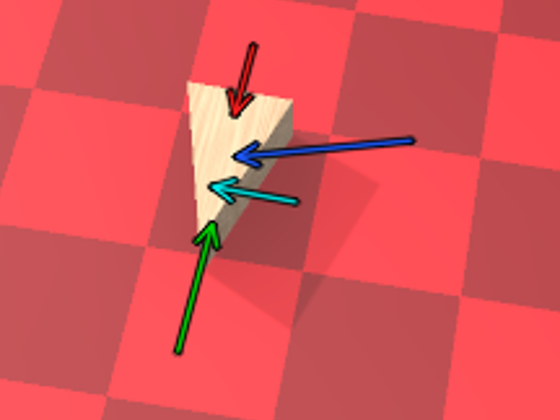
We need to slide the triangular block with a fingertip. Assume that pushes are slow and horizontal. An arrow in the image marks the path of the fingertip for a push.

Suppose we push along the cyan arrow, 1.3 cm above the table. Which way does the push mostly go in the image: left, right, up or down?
left

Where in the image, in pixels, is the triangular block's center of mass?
(228, 156)

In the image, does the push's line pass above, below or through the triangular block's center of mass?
Below it

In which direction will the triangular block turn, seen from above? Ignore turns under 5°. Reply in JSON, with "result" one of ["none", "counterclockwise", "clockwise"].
{"result": "clockwise"}
